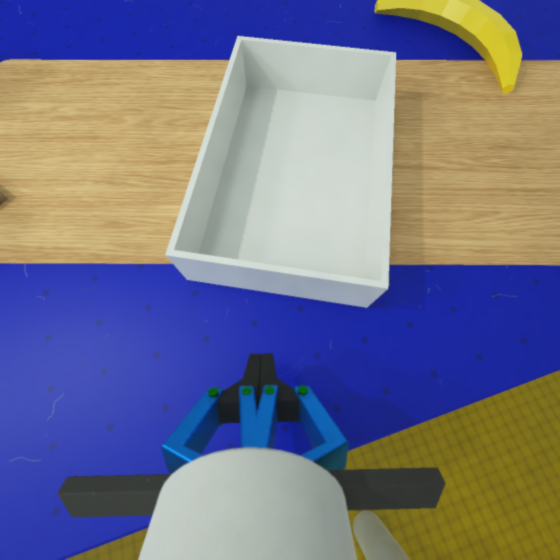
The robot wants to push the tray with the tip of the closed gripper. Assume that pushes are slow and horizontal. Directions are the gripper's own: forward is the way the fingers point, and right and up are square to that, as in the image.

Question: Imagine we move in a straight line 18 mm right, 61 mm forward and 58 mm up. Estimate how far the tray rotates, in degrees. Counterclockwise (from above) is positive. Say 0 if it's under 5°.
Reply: 0
